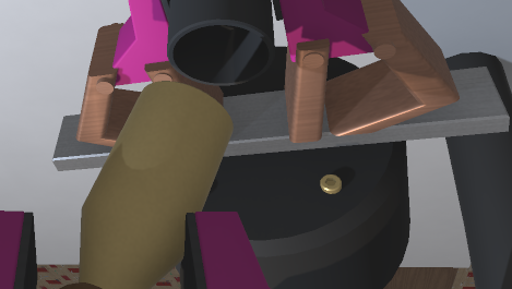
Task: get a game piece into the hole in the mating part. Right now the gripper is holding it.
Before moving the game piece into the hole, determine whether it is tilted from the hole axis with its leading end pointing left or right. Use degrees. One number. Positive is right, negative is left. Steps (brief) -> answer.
Leading end at (186, 111)
30 mm back along its center line: (123, 250)
If it were straight, that would be at (181, 264)
The difference has a component of 58.1 px left
At about 6.0 px/mm, that's 58.1 / 6.0 = 9.7 mm
Its tail end leans asin(9.7 / 30) = 19° that way, so its leading end points right
=> 19

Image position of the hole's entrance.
(220, 55)

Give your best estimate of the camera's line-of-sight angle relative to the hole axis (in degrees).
52

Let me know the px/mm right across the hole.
4.9

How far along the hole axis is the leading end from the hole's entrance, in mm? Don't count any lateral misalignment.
14.4 mm

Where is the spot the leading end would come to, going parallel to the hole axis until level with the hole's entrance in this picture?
(188, 53)
